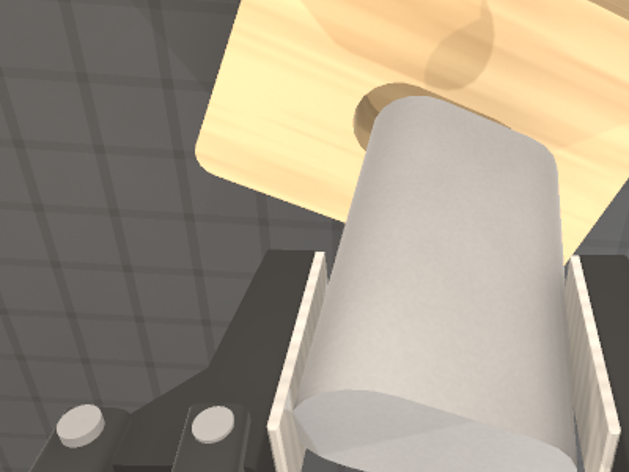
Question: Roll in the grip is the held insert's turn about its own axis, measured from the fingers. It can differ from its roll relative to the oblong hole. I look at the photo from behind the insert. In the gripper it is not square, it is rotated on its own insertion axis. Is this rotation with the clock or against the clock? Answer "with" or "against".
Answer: with
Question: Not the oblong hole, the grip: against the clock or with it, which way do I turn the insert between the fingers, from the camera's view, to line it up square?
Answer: against
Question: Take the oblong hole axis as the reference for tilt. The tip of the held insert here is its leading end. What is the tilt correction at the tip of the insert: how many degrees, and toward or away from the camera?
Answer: 8° away from the camera
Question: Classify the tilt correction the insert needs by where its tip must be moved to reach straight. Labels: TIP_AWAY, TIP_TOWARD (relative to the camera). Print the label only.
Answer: TIP_AWAY
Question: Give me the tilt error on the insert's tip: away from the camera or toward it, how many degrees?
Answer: Toward the camera, 8°
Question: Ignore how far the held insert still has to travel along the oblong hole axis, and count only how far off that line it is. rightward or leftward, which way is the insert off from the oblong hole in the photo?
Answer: rightward
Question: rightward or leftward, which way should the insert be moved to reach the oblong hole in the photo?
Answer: leftward
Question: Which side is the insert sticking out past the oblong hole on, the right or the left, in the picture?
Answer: right
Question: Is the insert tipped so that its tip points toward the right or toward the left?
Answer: Its tip points toward the right.
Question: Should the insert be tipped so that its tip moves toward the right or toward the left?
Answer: Its tip should move toward the left.
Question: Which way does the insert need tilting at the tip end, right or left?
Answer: Left
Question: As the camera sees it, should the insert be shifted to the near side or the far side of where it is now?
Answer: the far side
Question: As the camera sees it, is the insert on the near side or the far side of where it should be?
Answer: the near side
